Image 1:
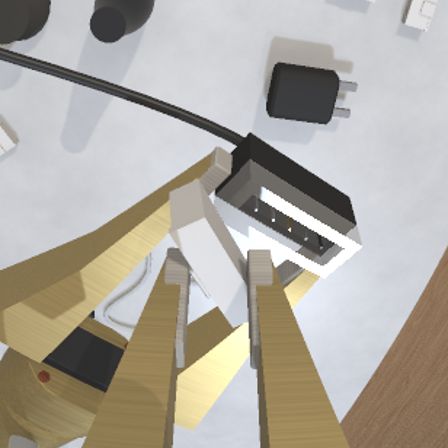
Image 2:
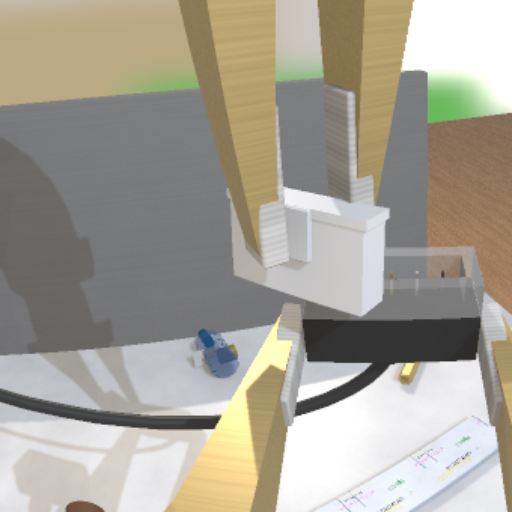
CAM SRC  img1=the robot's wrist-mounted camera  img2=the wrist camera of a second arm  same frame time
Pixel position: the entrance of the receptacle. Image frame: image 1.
(290, 233)
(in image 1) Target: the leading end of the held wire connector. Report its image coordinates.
(211, 231)
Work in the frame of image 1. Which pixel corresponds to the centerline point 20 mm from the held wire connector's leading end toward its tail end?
(219, 276)
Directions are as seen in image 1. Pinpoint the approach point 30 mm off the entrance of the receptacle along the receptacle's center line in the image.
(298, 316)
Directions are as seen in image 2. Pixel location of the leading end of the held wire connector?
(304, 289)
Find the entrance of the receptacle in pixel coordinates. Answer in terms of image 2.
(391, 267)
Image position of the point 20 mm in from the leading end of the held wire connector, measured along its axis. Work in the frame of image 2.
(303, 200)
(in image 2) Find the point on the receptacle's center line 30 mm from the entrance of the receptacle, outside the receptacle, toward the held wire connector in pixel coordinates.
(391, 148)
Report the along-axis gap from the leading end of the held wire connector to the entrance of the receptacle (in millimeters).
2 mm
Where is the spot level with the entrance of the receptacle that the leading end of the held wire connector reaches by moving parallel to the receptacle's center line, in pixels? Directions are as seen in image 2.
(305, 296)
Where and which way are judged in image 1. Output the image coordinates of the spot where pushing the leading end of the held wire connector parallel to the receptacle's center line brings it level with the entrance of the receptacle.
(211, 226)
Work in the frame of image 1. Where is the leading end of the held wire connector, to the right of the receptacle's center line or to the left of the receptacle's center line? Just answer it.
Left
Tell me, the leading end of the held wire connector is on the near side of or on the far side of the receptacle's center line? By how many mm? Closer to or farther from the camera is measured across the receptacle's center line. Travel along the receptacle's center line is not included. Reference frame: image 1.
Near side, 3 mm
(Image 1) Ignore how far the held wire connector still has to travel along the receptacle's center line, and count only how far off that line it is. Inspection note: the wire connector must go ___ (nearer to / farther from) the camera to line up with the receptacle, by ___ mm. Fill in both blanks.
Farther from, 3 mm
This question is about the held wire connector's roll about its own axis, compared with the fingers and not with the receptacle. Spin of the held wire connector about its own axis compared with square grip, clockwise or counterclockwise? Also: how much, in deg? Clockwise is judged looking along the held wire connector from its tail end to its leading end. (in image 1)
Counterclockwise, 26°
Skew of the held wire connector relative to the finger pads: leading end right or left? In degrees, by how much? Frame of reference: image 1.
Left, 7°
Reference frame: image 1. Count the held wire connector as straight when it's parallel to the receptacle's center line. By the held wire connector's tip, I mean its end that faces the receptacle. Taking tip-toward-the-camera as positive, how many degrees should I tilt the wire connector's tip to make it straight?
8 degrees
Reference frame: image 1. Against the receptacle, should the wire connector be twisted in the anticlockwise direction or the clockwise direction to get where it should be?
anticlockwise
